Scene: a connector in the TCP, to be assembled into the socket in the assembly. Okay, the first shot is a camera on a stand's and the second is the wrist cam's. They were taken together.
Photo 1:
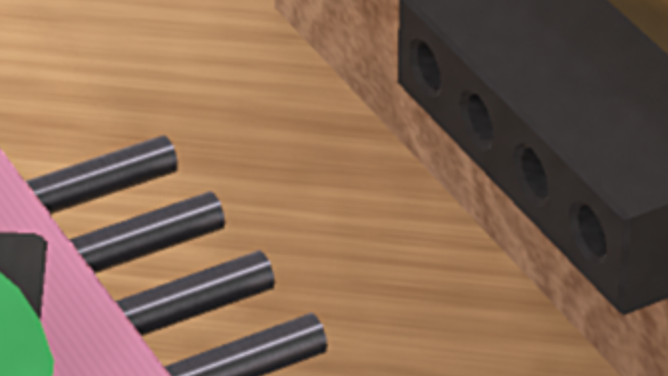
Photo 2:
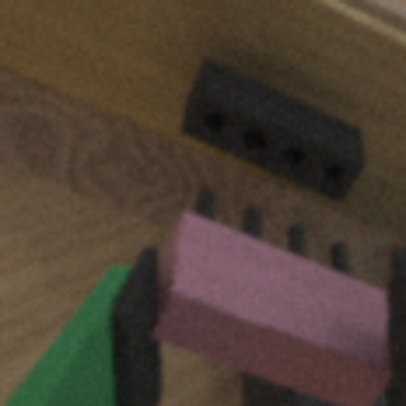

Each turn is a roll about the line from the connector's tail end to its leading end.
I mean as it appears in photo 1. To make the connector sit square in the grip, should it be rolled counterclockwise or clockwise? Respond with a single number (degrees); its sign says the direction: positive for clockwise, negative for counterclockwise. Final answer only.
-27
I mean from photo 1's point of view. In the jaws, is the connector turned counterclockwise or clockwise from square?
Clockwise
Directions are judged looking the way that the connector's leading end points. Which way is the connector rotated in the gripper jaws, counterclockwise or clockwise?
Clockwise
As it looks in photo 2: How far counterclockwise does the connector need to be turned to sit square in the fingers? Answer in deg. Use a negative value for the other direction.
27
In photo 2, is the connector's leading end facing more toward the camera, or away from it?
Away
